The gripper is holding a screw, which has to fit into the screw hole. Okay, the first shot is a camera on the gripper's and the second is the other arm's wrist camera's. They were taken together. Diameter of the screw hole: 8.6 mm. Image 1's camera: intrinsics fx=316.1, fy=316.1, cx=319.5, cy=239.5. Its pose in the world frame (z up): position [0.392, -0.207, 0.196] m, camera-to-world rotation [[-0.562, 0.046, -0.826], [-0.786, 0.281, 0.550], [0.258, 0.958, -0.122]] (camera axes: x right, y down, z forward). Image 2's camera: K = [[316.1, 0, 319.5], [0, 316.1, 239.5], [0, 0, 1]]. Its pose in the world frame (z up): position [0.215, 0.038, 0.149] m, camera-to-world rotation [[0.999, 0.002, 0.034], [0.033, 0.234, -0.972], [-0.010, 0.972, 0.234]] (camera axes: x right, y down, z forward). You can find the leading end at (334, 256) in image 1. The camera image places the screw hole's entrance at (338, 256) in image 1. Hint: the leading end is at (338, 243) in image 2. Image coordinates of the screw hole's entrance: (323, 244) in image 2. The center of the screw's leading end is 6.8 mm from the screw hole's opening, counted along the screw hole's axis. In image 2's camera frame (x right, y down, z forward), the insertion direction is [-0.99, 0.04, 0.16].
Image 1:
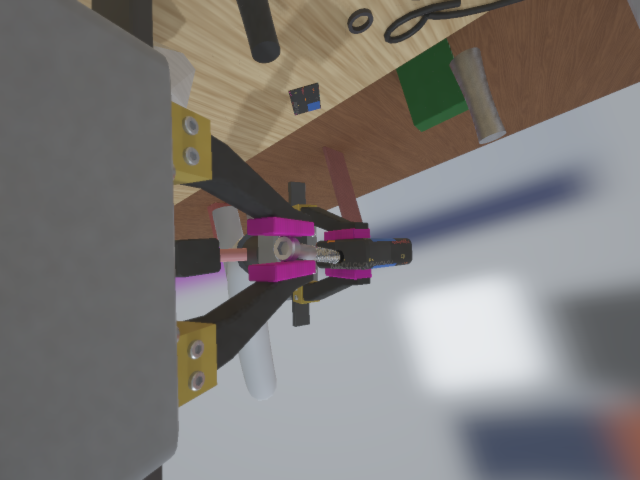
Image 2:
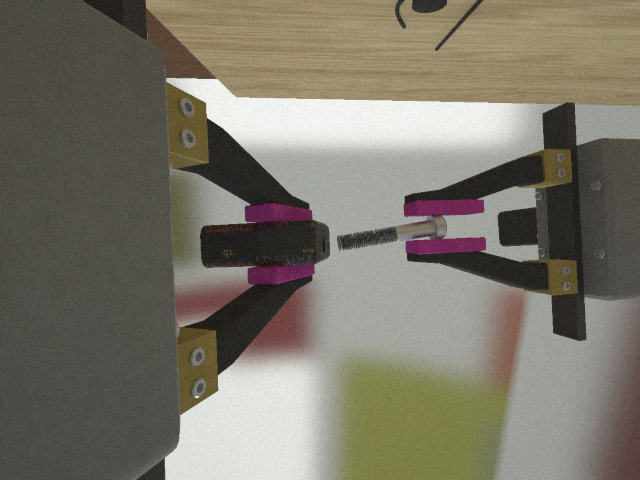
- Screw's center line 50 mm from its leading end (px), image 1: (285, 248)
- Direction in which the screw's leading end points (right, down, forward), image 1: [0.50, 0.12, 0.86]
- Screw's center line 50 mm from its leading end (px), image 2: (438, 226)
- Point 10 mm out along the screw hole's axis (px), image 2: (345, 243)
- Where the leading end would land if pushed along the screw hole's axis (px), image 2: (324, 244)
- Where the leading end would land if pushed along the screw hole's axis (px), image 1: (342, 256)
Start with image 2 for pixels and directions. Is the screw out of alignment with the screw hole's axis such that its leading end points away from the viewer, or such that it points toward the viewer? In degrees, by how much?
Toward, 15.6 deg
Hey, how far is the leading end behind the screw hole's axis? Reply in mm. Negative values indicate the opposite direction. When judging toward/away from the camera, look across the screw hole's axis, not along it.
3
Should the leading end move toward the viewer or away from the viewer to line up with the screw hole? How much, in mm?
Toward, 3 mm
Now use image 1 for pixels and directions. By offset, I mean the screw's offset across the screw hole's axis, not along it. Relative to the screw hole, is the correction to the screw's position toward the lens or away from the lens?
Away from the lens
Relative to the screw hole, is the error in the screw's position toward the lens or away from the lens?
Toward the lens
